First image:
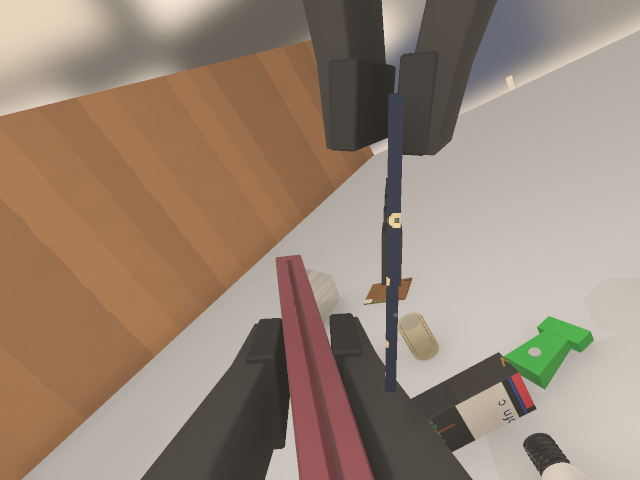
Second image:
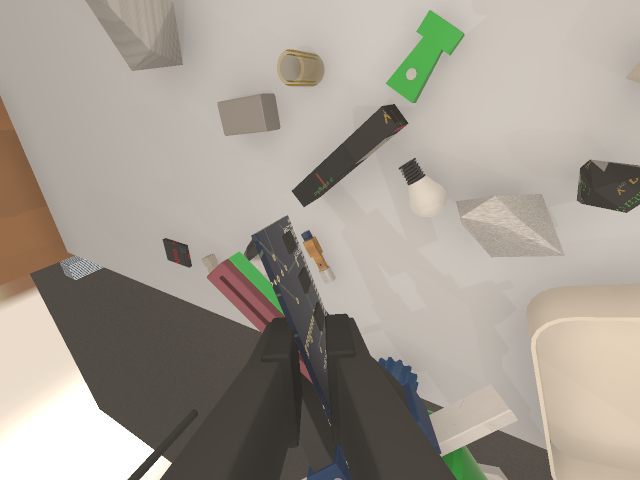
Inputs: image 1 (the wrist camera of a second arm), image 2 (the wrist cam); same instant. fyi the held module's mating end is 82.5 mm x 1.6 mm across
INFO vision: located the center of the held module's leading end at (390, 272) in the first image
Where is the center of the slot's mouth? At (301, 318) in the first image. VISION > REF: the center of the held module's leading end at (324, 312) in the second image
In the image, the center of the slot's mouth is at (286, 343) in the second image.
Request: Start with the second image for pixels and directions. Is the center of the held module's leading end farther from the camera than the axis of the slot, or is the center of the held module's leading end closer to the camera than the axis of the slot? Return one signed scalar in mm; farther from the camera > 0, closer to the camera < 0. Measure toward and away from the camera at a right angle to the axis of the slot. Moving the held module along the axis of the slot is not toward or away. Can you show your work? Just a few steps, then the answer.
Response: The second image: leading end at (324, 312), slot at (286, 343)
The first image: leading end at (390, 272), slot at (301, 318)
Let g be the gap along the axis, d the offset away from the second image's camera, and s the offset to the right in the second image
s ≈ 11.9 mm
In the second image it looks -15.8 mm out along the axis: 0.51 g + 0.86 d - 0.07 s = -15.8
In the first image it looks 9.9 mm out along the axis: 0.83 g - 0.33 d - 0.45 s = 9.9
Solving: g = 9.3 mm, d = -22.9 mm
Answer: -22.9
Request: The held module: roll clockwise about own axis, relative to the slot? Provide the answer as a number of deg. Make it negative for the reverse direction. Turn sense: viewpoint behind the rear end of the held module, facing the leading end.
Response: 23
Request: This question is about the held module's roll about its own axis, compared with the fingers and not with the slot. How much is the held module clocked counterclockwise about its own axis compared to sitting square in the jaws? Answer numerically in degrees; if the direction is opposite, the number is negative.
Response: 17
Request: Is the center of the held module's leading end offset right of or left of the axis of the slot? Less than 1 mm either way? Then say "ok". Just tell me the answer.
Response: Right
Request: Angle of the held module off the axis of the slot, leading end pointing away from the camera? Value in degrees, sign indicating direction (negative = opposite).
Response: -1
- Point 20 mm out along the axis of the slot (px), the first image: (296, 248)
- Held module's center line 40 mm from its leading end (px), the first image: (392, 117)
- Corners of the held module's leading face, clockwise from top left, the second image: (285, 221), (289, 219), (358, 394), (355, 395)
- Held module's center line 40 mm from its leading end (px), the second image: (314, 374)
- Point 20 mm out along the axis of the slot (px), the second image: (277, 370)
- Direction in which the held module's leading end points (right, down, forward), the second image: [0.08, -0.19, 0.98]
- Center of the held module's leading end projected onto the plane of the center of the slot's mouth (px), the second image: (325, 303)
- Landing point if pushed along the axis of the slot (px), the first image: (389, 301)
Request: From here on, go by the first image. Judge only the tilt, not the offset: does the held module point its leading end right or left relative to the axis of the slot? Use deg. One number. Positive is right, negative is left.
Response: 1
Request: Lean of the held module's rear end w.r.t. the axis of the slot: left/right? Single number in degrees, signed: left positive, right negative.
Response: 1
